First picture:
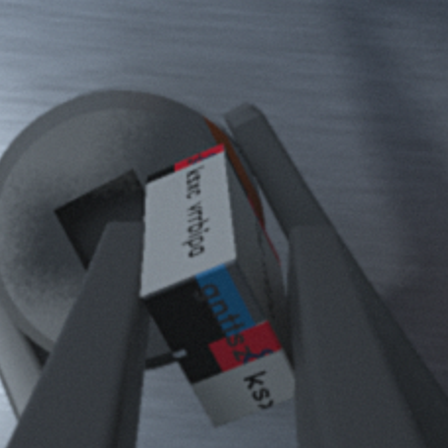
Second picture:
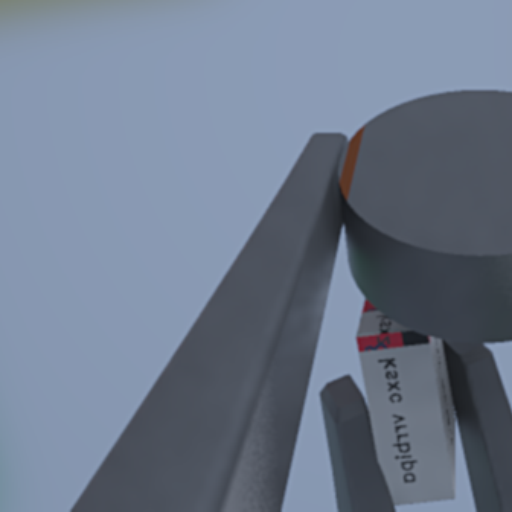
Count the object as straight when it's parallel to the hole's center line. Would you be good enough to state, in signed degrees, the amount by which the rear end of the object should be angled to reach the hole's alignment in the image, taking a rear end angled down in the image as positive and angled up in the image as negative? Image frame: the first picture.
-18°

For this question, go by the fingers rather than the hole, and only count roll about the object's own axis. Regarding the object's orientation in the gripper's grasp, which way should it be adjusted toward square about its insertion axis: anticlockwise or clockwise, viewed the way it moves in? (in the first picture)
Clockwise

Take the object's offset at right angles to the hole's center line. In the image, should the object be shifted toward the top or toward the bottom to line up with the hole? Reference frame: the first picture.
Toward the bottom

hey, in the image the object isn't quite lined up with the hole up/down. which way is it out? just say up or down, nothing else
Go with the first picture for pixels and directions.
up

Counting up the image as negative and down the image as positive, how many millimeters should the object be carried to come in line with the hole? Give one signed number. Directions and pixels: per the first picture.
+6.0 mm

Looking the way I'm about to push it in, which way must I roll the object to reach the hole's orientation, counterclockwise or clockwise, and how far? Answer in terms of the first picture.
Counterclockwise, 2°.

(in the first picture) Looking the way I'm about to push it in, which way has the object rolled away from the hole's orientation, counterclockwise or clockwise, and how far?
Clockwise, 2°.

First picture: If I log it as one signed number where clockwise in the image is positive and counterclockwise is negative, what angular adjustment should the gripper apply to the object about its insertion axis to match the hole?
-2°

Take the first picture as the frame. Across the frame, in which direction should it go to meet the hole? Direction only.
left
